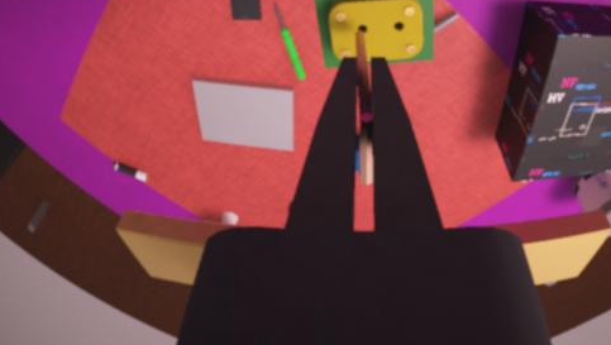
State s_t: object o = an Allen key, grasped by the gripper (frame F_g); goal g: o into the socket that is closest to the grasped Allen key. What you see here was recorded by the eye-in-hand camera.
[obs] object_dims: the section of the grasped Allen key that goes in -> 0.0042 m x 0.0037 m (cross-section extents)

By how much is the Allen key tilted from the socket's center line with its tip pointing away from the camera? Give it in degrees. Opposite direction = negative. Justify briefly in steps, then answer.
Tip at [359, 34]
50 mm back along its center line: [364, 101]
If it were straight, that would be at [357, 109]
The difference has a component of 8.2 px nearer to the camera
At about 2.69 px/mm, that's 8.2 / 2.69 = 3.0 mm
Its tail end leans asin(3.0 / 50) = 3° that way, so its tip points further from the camera
=> +3

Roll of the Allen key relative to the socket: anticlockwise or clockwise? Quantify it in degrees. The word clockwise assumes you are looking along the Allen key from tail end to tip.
Unclear from this view: probably between 19° clockwise and 14° anticlockwise. A closer look or another angle would help.

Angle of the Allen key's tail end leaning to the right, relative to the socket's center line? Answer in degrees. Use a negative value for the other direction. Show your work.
Tip at [359, 34]
50 mm back along its center line: [364, 101]
If it were straight, that would be at [357, 109]
The difference has a component of 6.8 px to the right
At about 3.38 px/mm, that's 6.8 / 3.38 = 2.0 mm
Its tail end leans asin(2.0 / 50) = 2° that way, so its tip points to the left
=> +2

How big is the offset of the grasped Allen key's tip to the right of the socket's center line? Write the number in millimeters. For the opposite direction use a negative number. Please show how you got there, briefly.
Tip at [359, 34], socket at [362, 29]
Gap along the axis ≈ 6.8 mm
Pushed straight in, it lands at [359, 27]
Its miss has a component of 2.7 px to the left
Scale that way ≈ 2.35 px/mm
Offset = 2.7 / 2.35 = 1.1 mm
=> -1.1
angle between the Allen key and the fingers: 4°
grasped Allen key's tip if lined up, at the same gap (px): [362, 36]
